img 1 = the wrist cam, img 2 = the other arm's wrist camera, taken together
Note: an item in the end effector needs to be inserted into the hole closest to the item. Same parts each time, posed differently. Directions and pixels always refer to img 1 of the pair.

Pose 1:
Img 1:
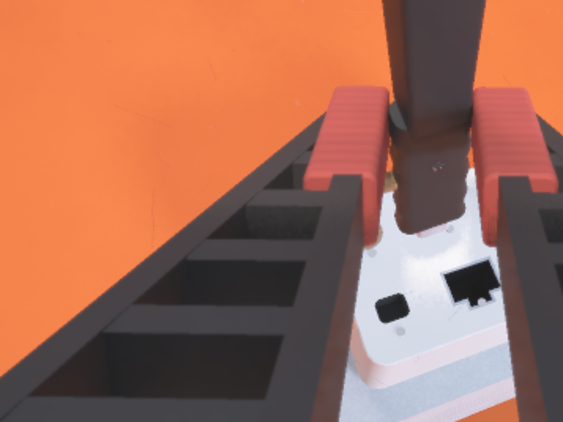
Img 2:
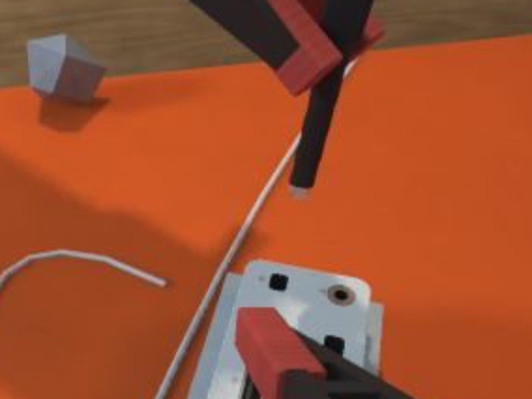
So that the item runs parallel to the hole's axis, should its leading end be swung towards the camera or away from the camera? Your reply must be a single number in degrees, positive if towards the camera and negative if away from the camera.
+3
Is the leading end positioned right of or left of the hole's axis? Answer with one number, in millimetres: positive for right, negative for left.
+2
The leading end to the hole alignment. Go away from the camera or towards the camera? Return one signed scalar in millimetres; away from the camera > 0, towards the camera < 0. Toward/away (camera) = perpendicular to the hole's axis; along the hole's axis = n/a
-2
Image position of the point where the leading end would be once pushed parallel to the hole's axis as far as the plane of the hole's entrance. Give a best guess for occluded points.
(404, 301)

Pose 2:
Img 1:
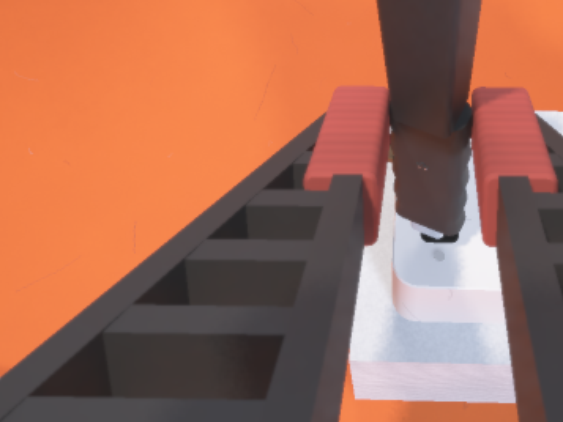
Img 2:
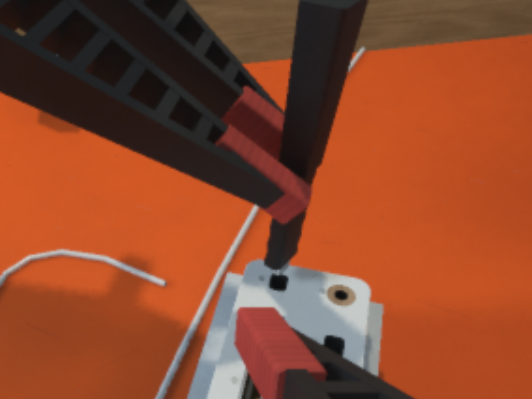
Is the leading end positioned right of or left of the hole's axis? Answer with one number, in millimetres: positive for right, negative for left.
-2
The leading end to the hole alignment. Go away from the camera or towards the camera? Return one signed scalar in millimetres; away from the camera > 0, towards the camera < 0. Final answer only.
+1
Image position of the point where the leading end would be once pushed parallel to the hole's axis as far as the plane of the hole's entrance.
(428, 233)

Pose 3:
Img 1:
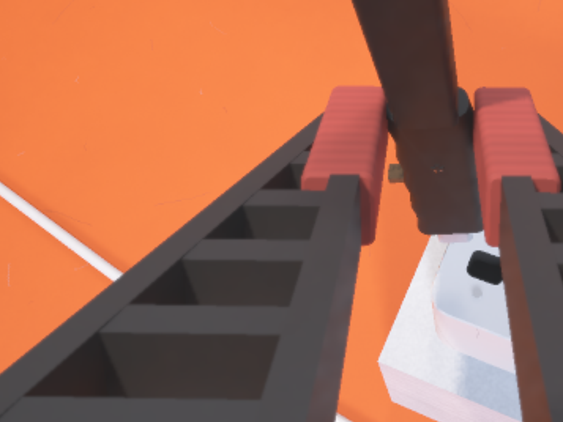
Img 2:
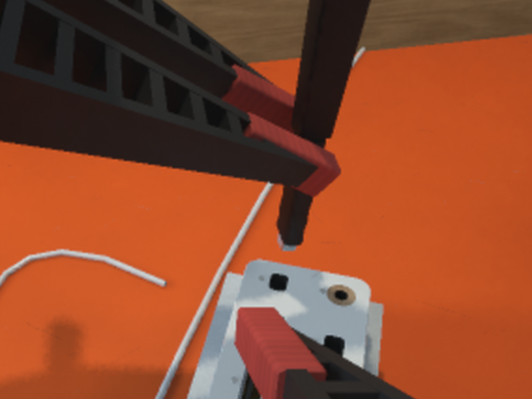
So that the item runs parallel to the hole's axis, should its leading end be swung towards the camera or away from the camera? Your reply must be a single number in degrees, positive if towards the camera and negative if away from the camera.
-2
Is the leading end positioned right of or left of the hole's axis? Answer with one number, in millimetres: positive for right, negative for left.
-6
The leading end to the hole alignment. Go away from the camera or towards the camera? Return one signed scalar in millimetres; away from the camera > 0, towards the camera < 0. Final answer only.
-2
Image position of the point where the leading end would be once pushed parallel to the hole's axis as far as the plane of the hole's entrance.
(457, 256)

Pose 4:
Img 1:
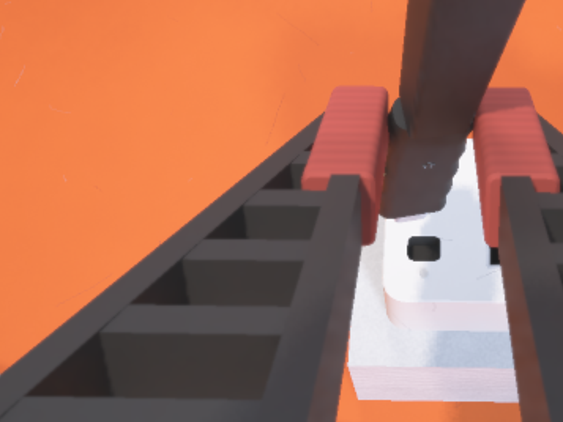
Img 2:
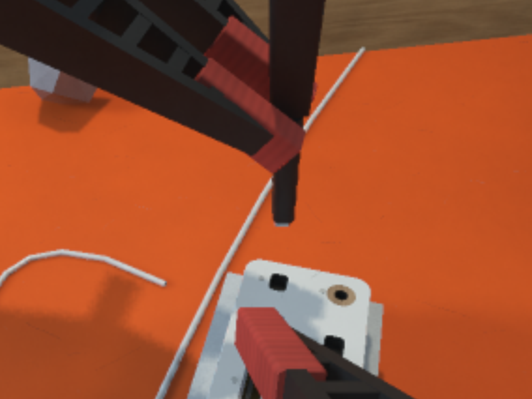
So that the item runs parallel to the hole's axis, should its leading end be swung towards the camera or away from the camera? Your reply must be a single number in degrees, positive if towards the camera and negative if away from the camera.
+5
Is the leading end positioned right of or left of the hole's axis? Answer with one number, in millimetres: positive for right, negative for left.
-3
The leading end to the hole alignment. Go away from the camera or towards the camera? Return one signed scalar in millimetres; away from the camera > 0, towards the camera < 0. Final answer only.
+3
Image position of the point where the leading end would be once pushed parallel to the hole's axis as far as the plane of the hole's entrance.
(410, 260)
